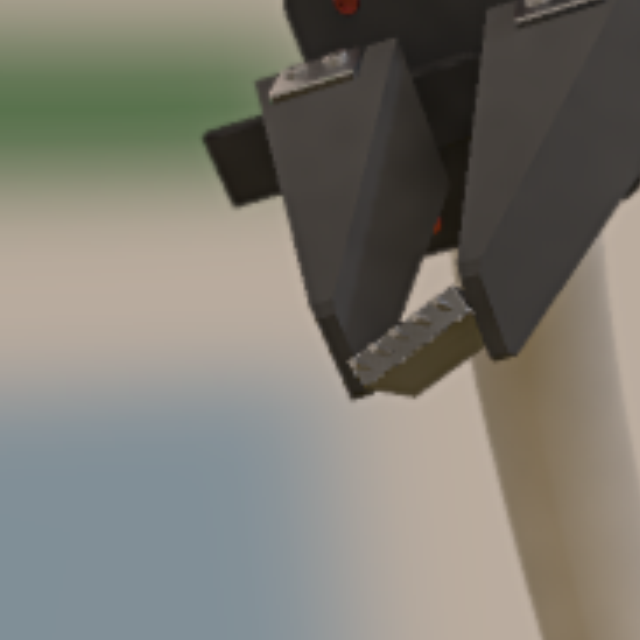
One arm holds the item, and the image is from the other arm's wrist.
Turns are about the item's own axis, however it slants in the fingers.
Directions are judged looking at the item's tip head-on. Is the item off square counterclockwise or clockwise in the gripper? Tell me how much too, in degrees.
Counterclockwise, 20°

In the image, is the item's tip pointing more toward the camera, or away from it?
Toward

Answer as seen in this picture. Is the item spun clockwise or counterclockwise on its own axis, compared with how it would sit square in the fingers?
Counterclockwise
